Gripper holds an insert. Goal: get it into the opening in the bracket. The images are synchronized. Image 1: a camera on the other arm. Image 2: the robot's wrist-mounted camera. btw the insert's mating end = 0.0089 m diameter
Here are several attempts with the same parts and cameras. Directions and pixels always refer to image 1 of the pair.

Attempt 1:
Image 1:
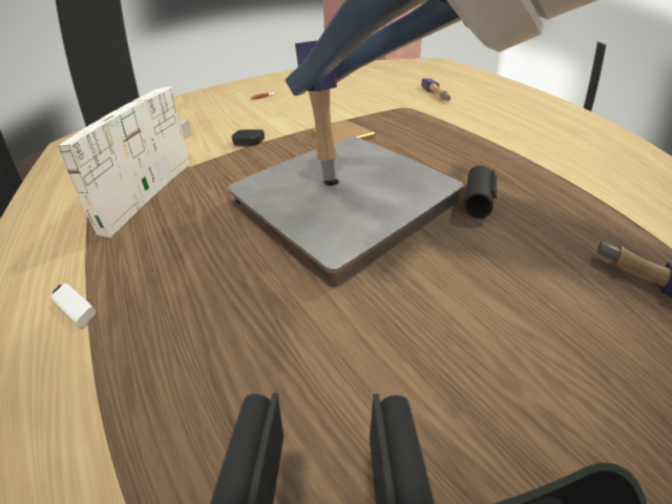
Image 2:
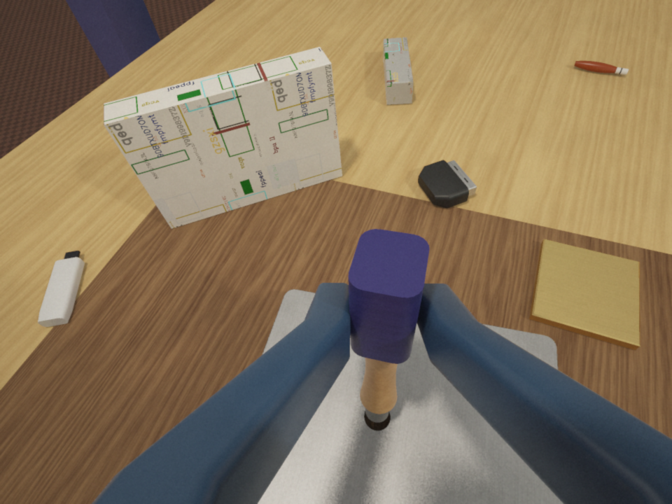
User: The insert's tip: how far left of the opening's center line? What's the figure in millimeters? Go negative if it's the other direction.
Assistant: +1.1

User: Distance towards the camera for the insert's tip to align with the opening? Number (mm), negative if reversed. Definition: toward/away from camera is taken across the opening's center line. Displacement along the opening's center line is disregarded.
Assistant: +0.8

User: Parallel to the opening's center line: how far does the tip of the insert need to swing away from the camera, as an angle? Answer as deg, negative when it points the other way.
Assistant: +5.8

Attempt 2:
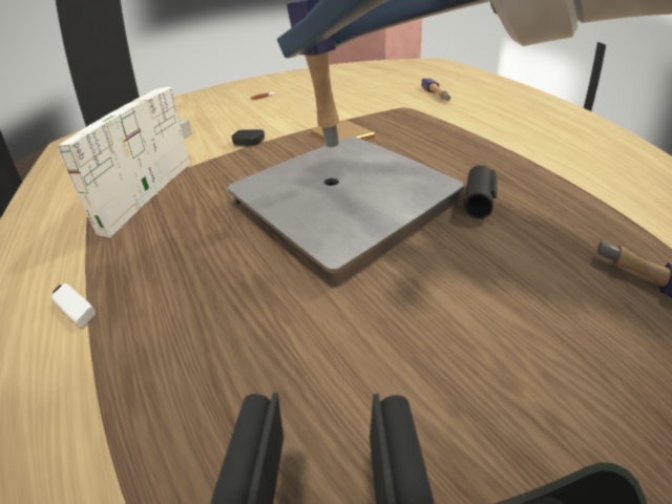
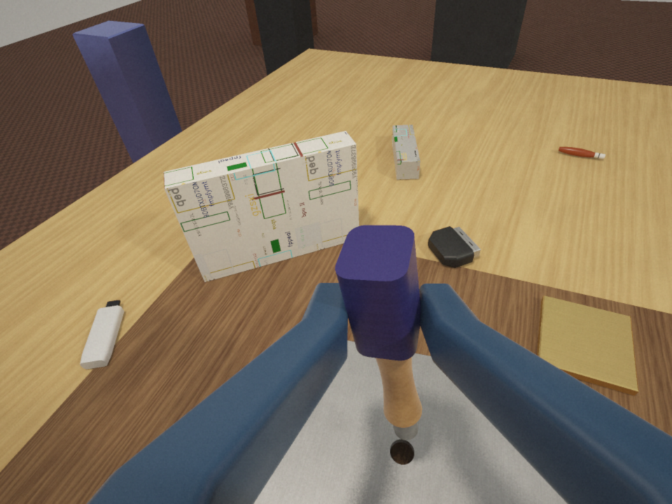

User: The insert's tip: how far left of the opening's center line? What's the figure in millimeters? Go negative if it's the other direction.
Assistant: -1.4

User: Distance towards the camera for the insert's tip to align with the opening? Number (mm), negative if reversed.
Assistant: -1.0

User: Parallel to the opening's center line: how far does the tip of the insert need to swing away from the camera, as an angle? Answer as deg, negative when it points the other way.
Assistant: -4.1

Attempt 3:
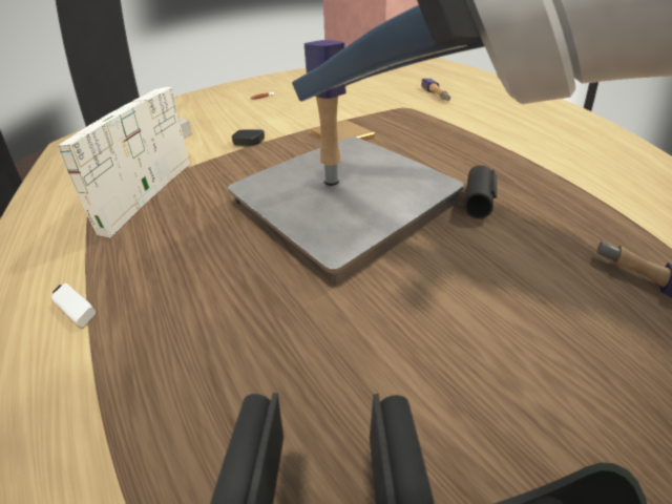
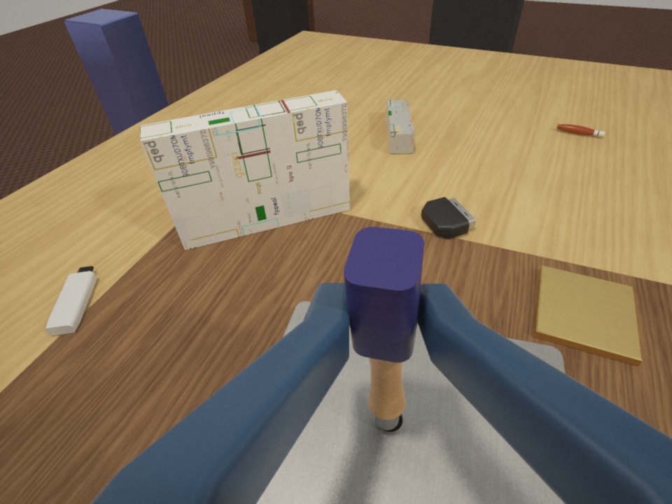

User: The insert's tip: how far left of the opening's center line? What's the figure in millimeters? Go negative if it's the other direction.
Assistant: -0.2

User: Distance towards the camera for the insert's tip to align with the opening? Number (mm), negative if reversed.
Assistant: -1.6

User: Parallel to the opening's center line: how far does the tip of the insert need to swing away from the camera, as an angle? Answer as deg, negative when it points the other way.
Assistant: -2.9

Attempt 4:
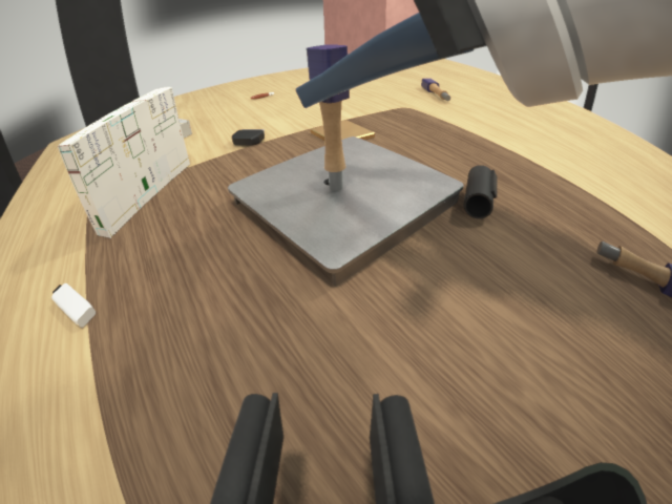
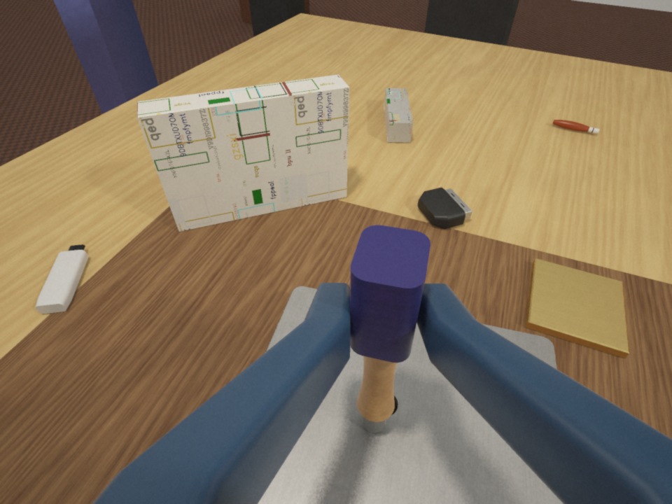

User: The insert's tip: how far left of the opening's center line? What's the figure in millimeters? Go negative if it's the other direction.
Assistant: -3.1

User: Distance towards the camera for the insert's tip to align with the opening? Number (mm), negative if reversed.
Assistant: -8.0

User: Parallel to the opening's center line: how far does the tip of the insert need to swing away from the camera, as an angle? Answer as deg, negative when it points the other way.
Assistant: 0.0
